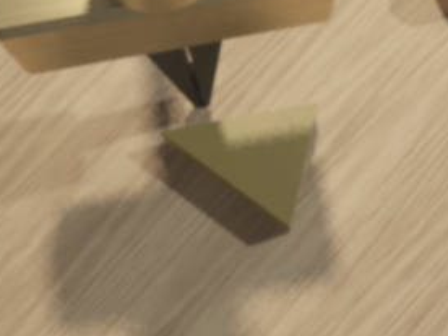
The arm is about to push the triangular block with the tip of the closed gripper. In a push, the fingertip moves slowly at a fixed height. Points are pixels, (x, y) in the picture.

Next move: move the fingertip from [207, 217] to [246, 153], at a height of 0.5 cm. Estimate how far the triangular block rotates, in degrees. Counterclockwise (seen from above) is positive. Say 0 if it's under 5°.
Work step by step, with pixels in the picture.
In the picture, it goes mostly up.
The center of mass is at [256, 158].
The push's line passes left of the center of mass.
Pushing up, left of the center of mass, turns it clockwise.
Answer: -28
